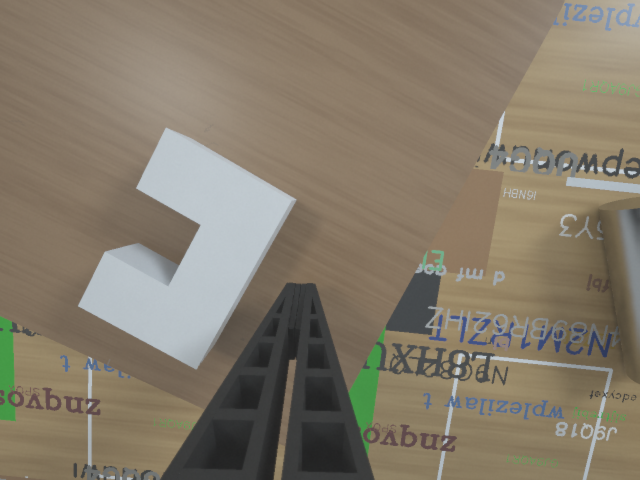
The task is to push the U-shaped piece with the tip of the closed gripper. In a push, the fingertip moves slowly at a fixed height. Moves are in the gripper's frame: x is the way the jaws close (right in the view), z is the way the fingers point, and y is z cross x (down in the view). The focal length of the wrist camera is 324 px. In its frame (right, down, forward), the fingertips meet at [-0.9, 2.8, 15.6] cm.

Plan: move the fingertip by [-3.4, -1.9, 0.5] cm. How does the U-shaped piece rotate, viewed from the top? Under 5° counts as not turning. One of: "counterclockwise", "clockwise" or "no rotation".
counterclockwise

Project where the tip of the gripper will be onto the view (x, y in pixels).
[230, 255]

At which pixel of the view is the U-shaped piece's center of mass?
[199, 253]

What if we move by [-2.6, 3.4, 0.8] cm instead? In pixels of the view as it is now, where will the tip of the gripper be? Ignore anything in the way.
[255, 341]

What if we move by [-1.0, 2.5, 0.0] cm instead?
[282, 339]

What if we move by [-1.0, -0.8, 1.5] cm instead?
[282, 268]

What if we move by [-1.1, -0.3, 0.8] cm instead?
[280, 283]
